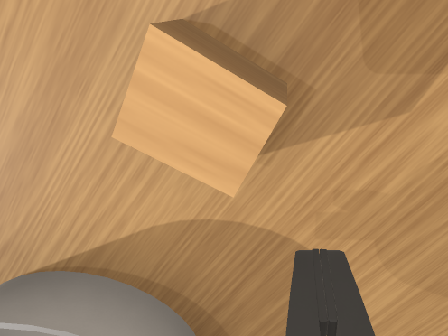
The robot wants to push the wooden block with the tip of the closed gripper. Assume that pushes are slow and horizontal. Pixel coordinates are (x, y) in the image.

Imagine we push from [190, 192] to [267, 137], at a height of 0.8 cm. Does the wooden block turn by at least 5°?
Yes

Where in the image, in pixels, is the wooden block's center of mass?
[207, 107]

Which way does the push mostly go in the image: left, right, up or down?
right
